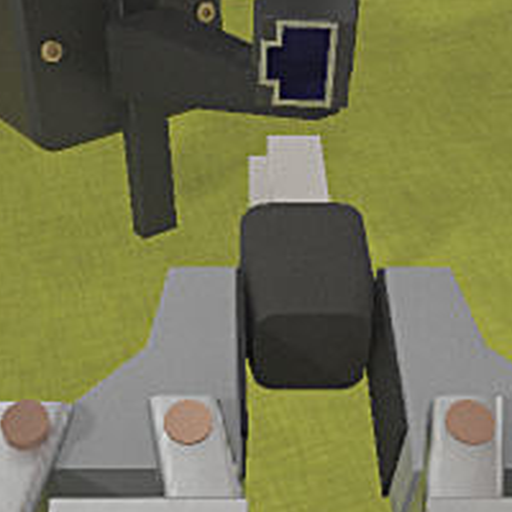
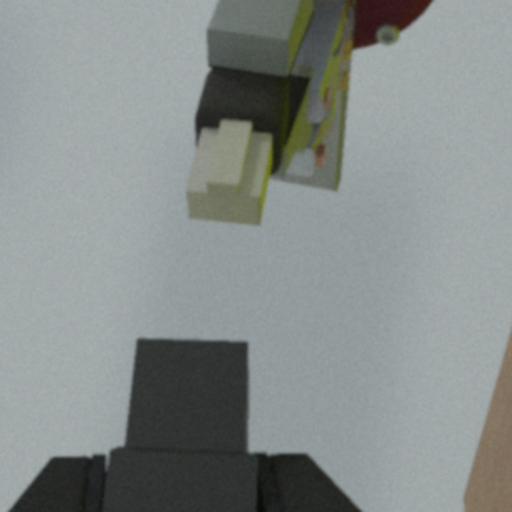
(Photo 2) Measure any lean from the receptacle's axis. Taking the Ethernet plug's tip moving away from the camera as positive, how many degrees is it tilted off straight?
-5°
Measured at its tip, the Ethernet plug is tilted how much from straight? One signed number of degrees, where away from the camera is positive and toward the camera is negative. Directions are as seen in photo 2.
-5°
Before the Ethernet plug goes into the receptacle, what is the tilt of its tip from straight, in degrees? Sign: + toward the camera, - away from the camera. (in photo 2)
+5°
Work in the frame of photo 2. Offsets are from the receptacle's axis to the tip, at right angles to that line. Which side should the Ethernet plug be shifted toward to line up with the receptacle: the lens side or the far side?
the far side
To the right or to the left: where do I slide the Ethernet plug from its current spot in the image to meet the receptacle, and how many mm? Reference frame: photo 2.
To the left, 2.7 mm
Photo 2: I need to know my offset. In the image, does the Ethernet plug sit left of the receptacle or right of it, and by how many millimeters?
Right of it, 2.7 mm
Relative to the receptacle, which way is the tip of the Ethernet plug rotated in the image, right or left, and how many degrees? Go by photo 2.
Left, 7 degrees
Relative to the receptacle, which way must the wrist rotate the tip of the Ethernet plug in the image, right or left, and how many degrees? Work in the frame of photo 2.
Right, 7 degrees
